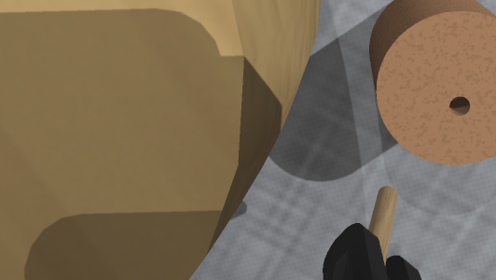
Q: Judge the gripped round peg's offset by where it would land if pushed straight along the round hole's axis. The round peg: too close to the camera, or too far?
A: Too far
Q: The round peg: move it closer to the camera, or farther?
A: Closer
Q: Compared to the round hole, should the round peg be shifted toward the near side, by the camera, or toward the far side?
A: Toward the near side, 12.1 mm.
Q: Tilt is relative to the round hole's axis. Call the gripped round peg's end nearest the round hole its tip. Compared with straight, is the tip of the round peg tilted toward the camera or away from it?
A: The tip is tilted 8° away from the camera.
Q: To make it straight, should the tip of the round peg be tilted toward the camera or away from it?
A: The tip should be tilted 8° toward the camera.
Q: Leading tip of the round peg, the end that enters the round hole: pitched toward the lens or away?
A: Away
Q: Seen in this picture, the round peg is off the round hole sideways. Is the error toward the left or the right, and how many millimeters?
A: Toward the left, 22.4 mm
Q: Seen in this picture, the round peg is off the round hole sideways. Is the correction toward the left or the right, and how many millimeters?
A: Toward the right, 22.4 mm
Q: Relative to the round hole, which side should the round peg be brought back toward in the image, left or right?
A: Right
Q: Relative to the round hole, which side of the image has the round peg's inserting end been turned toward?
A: Right
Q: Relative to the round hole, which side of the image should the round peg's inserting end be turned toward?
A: Left
